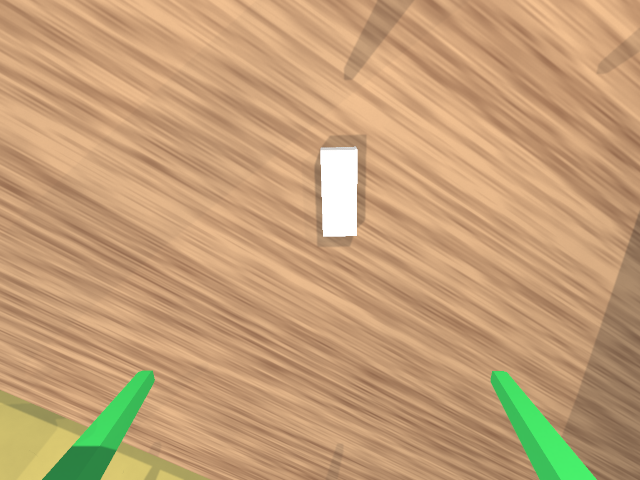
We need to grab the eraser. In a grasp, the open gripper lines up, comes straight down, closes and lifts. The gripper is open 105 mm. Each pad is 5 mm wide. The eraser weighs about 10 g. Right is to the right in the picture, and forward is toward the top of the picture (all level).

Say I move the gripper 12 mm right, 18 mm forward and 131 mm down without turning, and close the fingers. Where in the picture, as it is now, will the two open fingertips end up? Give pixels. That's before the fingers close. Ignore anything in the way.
(260, 201) and (430, 199)

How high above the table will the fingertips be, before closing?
4 mm

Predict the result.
It's held firmly, and lifts cleanly.

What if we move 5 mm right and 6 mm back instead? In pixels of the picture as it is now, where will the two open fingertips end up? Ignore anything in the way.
(173, 390) and (505, 391)

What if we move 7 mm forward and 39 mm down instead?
(193, 291) and (454, 290)
